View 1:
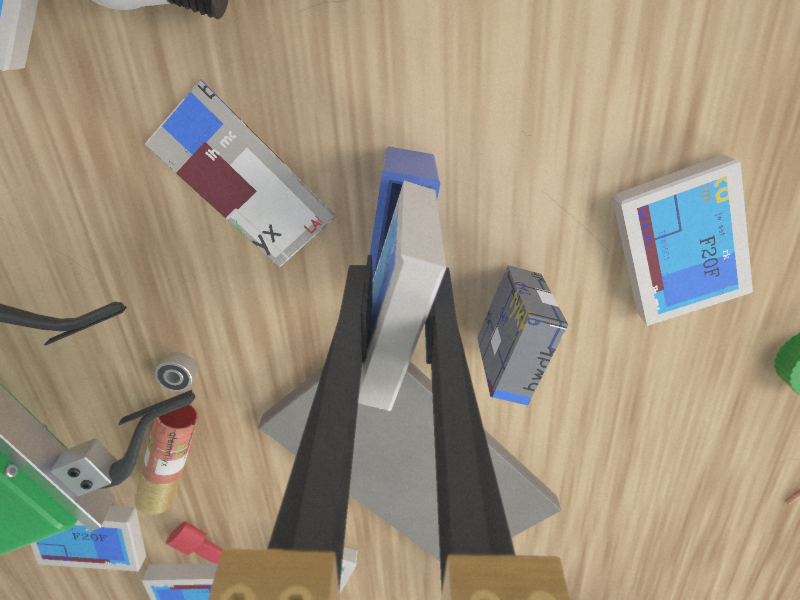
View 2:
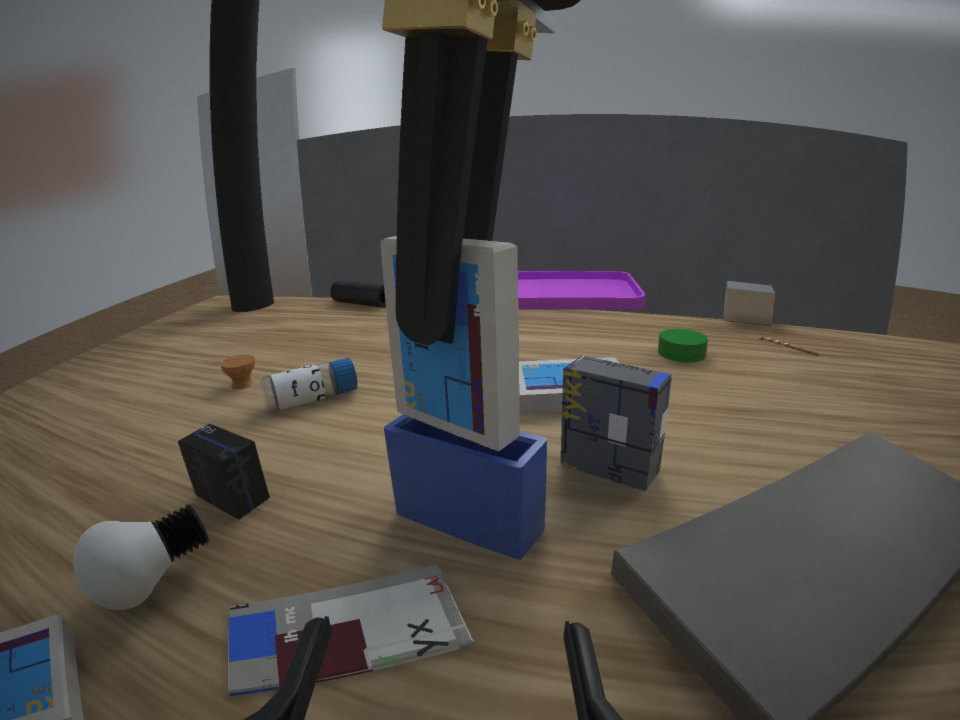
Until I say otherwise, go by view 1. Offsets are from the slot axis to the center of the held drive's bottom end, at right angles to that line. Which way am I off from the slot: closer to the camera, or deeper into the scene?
Closer to the camera.
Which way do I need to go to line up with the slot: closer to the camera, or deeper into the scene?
Deeper into the scene.
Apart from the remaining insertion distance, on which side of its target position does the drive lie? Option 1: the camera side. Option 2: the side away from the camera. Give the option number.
1
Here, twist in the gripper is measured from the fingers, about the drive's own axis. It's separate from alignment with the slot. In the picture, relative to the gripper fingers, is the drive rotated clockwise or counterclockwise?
It's rotated clockwise.
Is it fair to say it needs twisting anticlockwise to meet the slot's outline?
Yes
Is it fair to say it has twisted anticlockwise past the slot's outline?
No
